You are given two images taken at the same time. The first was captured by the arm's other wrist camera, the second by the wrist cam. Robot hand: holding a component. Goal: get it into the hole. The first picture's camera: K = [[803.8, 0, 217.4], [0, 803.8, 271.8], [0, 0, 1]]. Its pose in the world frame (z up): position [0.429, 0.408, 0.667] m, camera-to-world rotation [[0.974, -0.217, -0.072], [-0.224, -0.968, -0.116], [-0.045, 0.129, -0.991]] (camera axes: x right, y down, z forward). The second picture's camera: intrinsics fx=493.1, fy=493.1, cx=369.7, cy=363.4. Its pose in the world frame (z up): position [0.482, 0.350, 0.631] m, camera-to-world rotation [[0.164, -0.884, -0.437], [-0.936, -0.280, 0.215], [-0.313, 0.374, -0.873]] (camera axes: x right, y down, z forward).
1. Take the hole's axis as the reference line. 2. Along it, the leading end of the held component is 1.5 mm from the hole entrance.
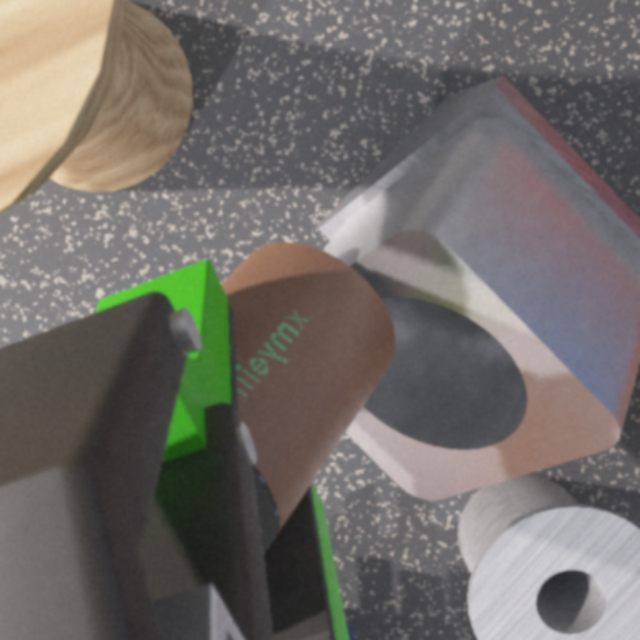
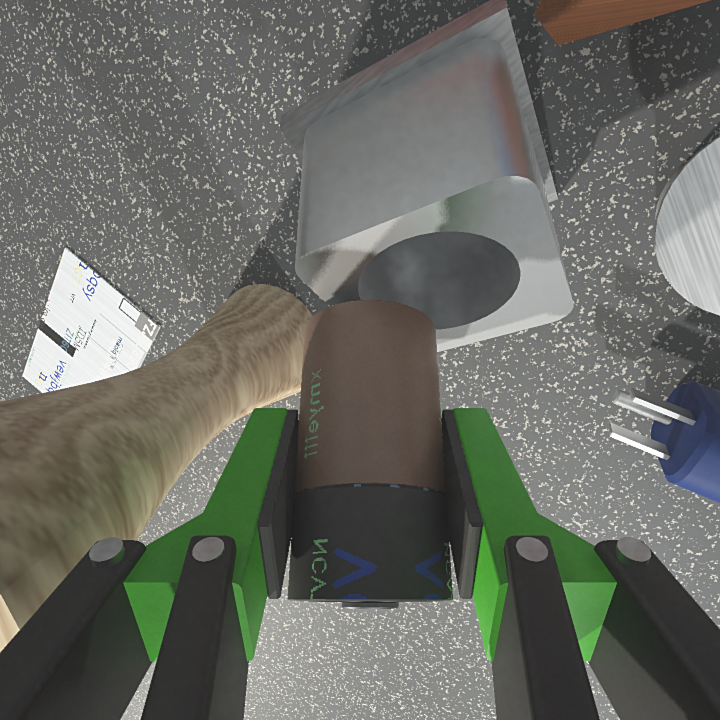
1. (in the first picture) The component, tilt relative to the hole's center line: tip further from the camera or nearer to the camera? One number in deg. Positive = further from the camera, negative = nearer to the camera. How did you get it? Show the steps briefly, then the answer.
If it were straight, the component would be seen about 48° from end-on
It's seen about 50° from end-on
Its back end leans 50 - 48 = 2° further from the camera, so its tip points nearer to the camera
Answer: -2
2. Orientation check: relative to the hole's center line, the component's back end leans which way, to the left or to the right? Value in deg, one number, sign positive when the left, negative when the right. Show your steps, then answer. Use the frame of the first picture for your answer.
Tip at (314, 315)
20 mm back along its center line: (257, 384)
If it were straight, that would be at (262, 386)
The difference has a component of 5.5 px to the left
At about 5.88 px/mm, that's 5.5 / 5.88 = 0.9 mm
Its back end leans asin(0.9 / 20) = 3° that way, so its tip points to the right
Answer: 3
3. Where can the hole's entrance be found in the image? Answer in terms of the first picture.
(424, 377)
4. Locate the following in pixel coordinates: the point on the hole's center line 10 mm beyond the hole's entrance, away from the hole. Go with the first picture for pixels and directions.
(404, 414)
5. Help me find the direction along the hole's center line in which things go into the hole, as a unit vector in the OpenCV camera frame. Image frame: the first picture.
[0.51, -0.57, 0.64]
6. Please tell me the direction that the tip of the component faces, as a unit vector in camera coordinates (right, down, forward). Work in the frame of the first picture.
[0.55, -0.56, 0.62]
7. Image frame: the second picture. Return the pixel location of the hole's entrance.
(437, 287)
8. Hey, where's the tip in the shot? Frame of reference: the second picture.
(370, 333)
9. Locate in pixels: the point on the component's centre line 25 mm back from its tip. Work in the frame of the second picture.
(370, 428)
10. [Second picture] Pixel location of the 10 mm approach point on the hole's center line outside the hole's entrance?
(441, 325)
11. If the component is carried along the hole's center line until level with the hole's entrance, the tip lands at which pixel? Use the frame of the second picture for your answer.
(370, 328)
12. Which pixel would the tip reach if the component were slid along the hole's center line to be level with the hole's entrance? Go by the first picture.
(317, 310)
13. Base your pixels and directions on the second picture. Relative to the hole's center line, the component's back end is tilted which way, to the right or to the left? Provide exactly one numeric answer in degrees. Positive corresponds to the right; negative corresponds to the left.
-1
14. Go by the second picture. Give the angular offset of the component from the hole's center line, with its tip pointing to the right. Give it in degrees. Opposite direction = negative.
1
